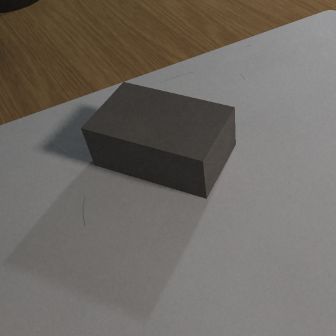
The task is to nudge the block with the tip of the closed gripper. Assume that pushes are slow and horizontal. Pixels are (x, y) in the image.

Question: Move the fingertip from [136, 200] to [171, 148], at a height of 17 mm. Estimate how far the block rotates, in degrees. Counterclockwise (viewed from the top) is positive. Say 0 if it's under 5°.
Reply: 21
